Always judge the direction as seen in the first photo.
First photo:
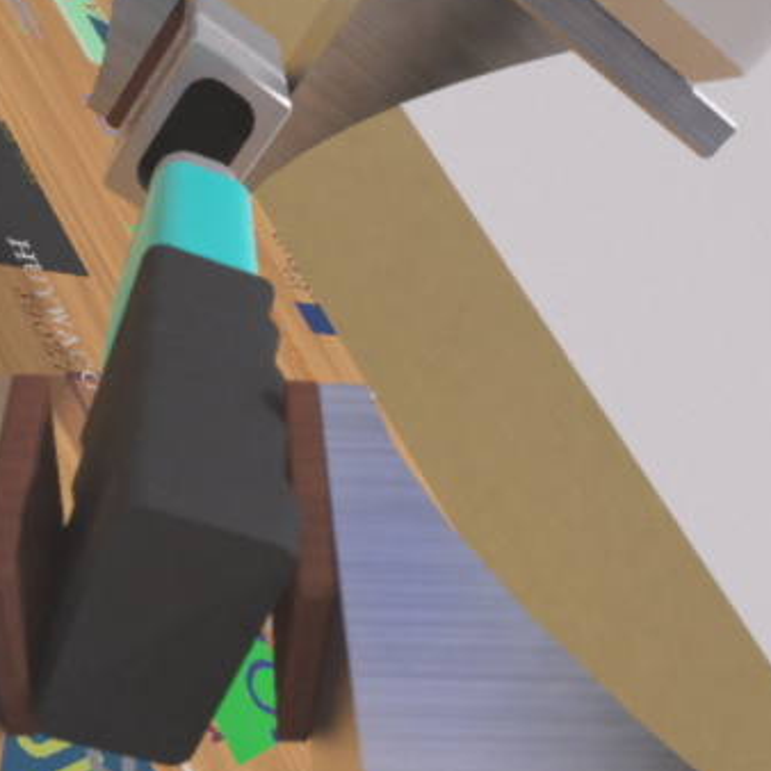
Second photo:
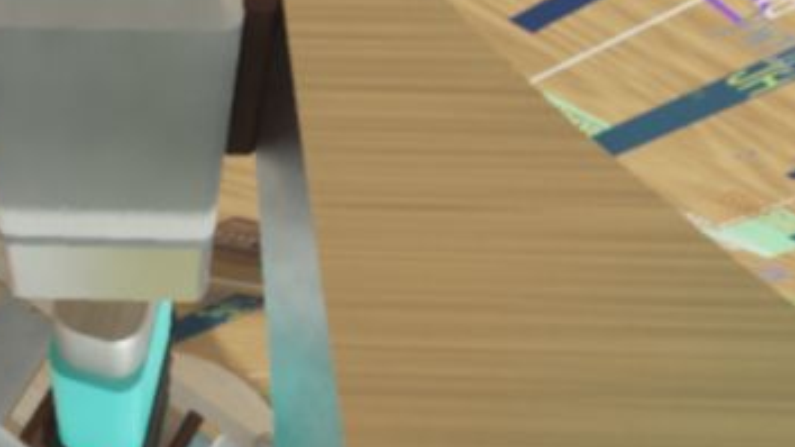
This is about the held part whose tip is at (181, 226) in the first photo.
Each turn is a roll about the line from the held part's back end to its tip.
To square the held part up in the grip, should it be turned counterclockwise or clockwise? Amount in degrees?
19° counterclockwise
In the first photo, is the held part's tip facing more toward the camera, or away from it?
Away
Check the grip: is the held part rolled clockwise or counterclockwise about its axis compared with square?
Clockwise
